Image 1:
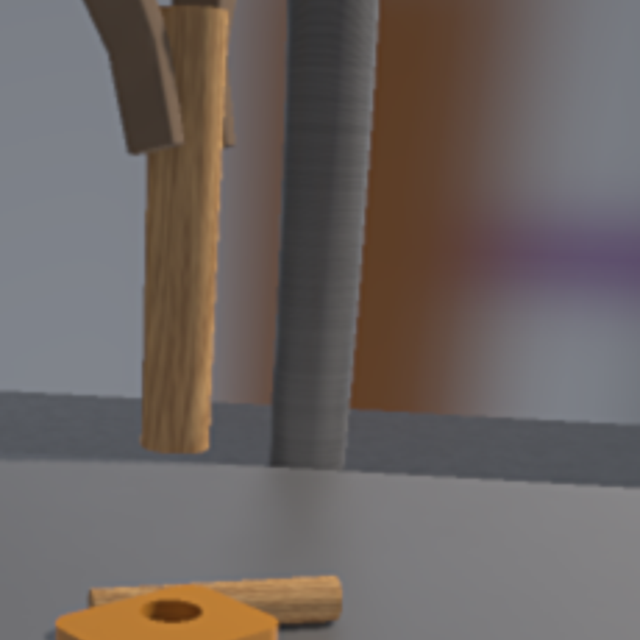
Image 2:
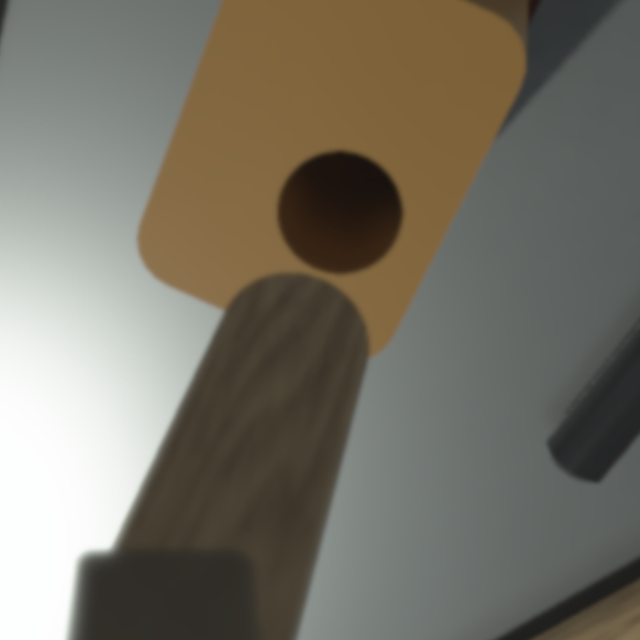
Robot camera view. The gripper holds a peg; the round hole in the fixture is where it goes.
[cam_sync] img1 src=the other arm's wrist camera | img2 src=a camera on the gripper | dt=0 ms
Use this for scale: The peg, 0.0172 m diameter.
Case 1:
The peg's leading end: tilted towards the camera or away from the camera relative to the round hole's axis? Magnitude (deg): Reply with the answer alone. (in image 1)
0°
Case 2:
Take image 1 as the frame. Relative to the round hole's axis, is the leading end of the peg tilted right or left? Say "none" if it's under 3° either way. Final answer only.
none
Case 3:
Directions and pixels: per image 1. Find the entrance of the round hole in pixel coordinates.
(170, 610)
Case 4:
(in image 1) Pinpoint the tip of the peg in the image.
(174, 446)
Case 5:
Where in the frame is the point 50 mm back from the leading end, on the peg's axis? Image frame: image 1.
(181, 233)
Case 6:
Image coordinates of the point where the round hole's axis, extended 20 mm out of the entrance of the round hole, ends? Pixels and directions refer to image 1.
(172, 540)
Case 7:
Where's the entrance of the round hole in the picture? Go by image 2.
(339, 213)
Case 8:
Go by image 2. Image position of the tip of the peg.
(292, 345)
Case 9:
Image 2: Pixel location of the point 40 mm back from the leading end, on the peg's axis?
(226, 526)
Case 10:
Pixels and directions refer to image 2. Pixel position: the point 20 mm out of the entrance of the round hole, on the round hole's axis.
(320, 265)
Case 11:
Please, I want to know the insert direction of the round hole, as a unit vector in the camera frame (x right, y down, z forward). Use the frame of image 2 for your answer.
[0.22, -0.53, 0.82]
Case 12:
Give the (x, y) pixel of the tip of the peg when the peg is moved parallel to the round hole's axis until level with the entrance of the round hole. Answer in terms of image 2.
(339, 214)
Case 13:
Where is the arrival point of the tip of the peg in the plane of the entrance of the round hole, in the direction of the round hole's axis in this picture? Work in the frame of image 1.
(171, 610)
